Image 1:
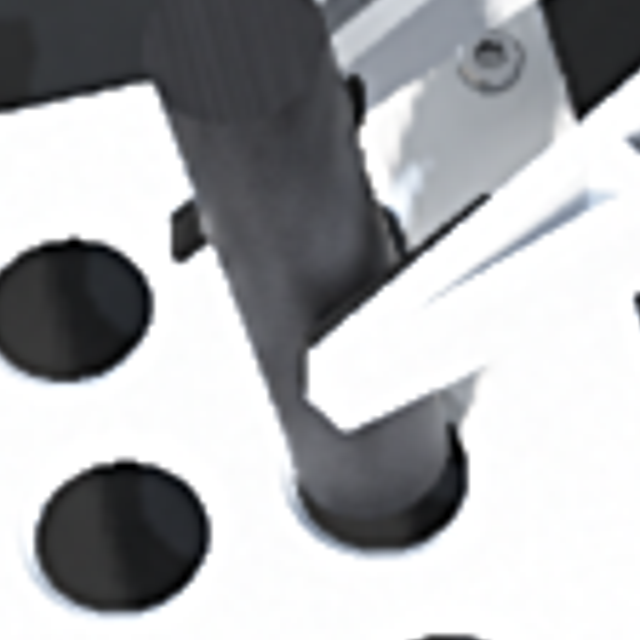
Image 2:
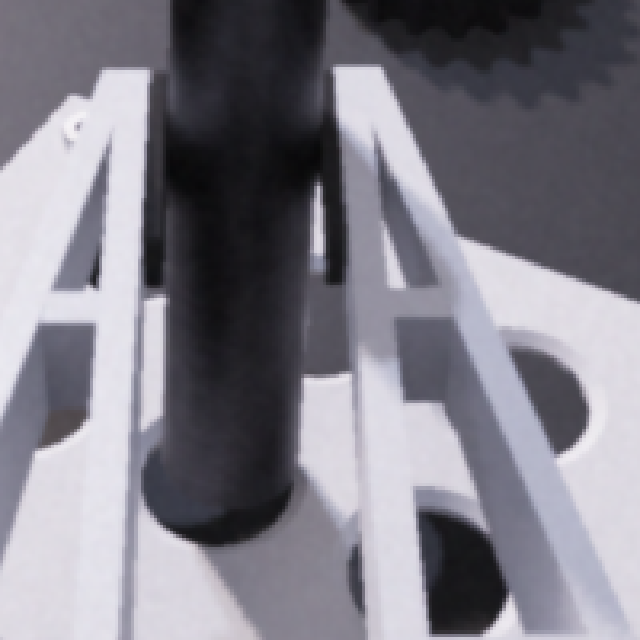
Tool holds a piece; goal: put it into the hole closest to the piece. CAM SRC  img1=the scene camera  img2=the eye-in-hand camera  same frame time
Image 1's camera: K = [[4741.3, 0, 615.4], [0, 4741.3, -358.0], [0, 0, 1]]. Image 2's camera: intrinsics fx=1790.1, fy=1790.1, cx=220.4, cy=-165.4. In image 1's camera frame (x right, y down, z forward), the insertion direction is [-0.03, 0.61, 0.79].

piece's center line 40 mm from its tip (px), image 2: (246, 72)
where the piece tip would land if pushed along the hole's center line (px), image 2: (230, 470)
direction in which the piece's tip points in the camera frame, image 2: [-0.03, 0.90, 0.43]
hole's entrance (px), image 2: (216, 472)
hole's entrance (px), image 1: (383, 466)
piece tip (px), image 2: (230, 455)
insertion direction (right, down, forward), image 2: [0.02, 0.84, 0.55]
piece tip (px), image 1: (370, 444)
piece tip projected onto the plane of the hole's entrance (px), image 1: (370, 457)

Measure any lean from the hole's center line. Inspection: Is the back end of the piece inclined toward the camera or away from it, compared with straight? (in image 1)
The back end is inclined 3° toward the camera.

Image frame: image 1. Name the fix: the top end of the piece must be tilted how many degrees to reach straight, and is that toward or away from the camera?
3 degrees away from the camera
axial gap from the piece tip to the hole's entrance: 2.0 mm
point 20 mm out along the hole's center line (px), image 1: (381, 337)
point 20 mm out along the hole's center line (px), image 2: (211, 317)

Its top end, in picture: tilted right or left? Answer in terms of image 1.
left

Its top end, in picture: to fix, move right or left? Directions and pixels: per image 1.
right

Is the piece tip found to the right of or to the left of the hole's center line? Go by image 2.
right
